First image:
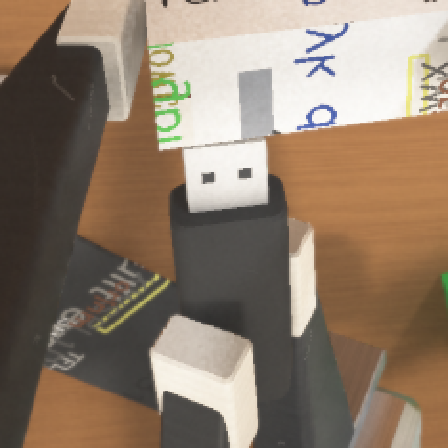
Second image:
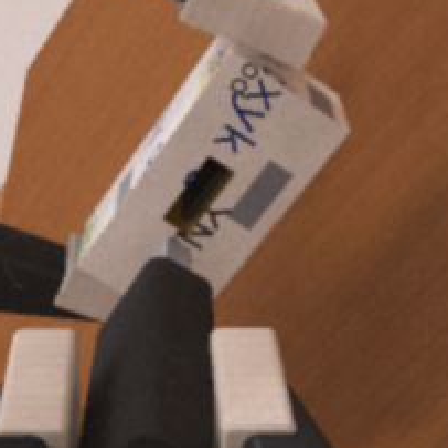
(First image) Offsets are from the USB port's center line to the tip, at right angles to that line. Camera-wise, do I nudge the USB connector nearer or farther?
farther
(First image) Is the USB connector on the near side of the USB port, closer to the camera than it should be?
Yes
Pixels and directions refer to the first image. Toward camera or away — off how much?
0.8 mm toward the camera.
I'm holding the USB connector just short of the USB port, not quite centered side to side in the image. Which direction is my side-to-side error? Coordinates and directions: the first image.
Leftward.
